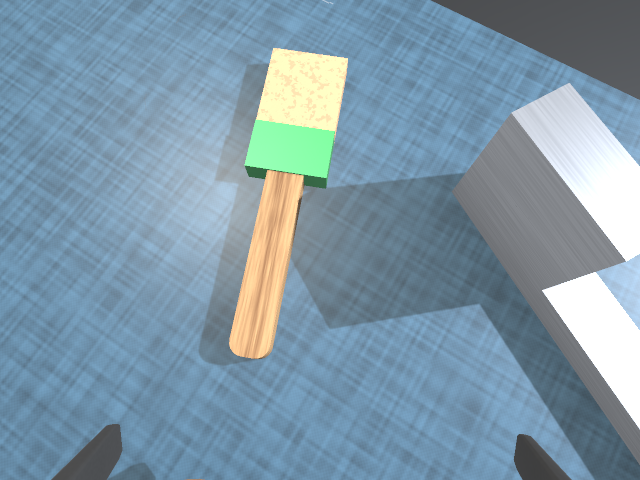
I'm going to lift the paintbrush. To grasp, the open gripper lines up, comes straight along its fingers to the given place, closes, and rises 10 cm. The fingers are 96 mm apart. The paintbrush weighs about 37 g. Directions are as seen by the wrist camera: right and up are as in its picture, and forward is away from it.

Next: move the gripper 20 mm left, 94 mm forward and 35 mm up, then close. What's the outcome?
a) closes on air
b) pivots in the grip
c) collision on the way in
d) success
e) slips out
d

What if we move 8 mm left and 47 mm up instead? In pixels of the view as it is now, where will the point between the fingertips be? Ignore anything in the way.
(286, 248)
